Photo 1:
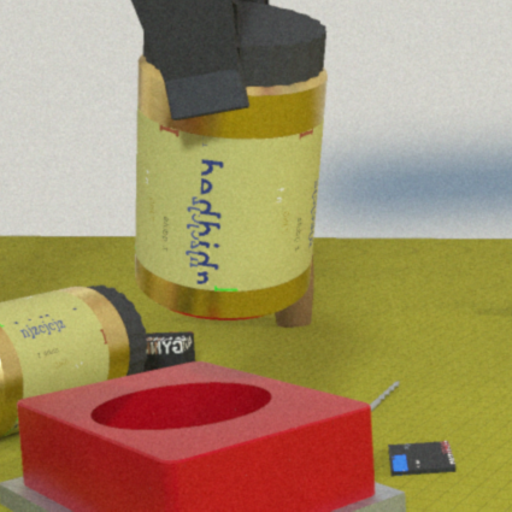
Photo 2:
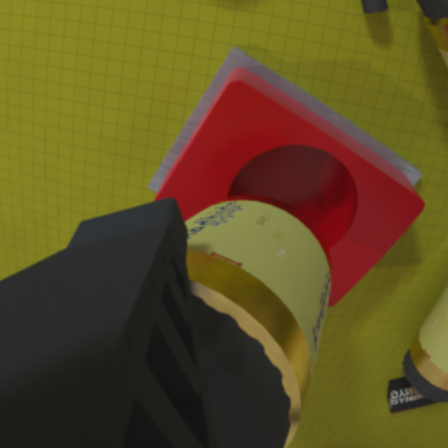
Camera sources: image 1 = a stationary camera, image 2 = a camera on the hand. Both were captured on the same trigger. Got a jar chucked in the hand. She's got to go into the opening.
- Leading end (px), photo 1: (223, 280)
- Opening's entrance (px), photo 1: (182, 404)
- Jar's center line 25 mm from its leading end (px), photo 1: (226, 212)
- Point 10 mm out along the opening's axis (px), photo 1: (180, 375)
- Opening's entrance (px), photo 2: (292, 207)
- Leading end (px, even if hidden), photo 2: (254, 269)
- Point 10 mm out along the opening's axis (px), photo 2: (294, 218)
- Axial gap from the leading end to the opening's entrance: 42 mm
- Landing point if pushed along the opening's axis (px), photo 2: (256, 212)
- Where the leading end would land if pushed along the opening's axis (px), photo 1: (231, 402)
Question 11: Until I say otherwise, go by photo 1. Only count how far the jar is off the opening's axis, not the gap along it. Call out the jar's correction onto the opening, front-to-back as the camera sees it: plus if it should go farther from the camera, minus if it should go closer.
+5 mm
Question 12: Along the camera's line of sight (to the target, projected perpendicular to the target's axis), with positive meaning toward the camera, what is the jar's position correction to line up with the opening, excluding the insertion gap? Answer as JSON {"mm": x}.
{"mm": -5}
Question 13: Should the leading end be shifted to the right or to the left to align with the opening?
Left
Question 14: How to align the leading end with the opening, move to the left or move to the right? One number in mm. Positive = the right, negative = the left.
-16
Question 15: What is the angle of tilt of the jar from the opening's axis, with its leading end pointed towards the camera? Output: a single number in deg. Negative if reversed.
-20
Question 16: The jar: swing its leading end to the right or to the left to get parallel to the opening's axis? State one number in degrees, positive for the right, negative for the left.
5
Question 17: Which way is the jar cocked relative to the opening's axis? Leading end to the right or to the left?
Left
